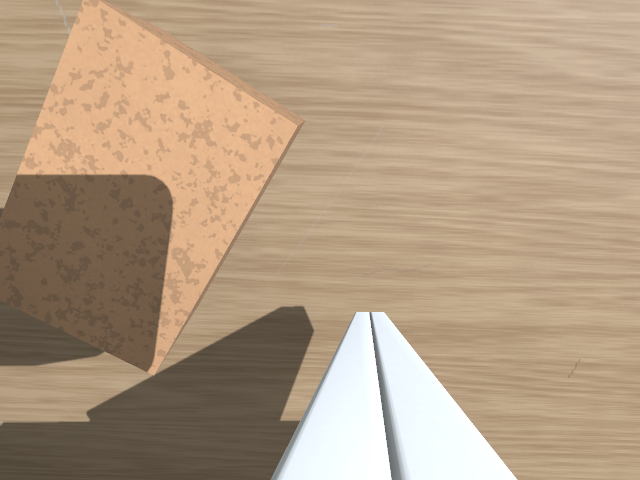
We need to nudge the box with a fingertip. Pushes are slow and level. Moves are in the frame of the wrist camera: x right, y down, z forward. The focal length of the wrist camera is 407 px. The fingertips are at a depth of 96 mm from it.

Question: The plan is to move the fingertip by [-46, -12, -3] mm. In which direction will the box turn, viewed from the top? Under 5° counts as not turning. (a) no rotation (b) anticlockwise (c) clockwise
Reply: c
